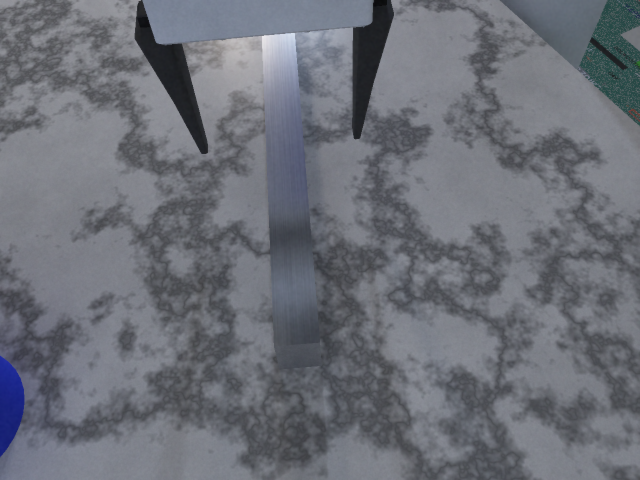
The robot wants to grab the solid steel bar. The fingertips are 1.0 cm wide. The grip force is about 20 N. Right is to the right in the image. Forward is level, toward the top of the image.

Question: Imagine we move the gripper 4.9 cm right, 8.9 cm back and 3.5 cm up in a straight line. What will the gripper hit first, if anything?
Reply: Nothing
